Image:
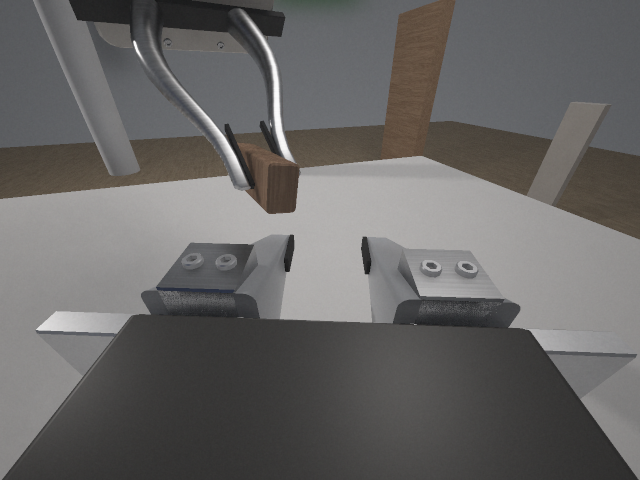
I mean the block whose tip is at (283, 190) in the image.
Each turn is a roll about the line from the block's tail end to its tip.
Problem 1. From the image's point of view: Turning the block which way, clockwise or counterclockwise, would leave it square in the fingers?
Counterclockwise

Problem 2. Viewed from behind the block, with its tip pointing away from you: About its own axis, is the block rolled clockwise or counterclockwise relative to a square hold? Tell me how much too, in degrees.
10° counterclockwise

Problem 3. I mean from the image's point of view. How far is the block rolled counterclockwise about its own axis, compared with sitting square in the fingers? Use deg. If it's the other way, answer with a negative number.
-10
